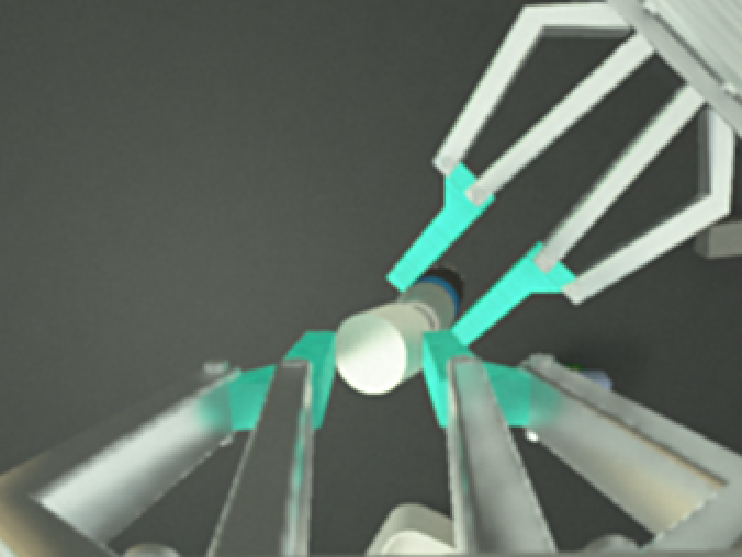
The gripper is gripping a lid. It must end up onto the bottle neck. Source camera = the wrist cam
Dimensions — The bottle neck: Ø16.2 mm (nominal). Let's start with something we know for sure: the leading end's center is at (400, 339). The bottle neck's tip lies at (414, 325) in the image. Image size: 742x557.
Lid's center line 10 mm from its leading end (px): (384, 346)
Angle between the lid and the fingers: 27 deg
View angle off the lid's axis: 28 deg
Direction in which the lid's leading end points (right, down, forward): [0.45, -0.21, 0.87]

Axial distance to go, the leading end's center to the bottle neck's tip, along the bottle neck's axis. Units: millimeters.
Hard to tell when looking along the axis: roughly 13 to 35 mm. A look from the side would help.
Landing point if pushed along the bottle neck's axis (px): (415, 319)
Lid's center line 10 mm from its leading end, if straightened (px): (394, 347)

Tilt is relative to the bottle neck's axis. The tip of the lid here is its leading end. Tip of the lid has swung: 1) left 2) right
2

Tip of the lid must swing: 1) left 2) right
1

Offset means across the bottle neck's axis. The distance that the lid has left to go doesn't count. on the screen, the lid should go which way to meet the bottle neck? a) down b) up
a
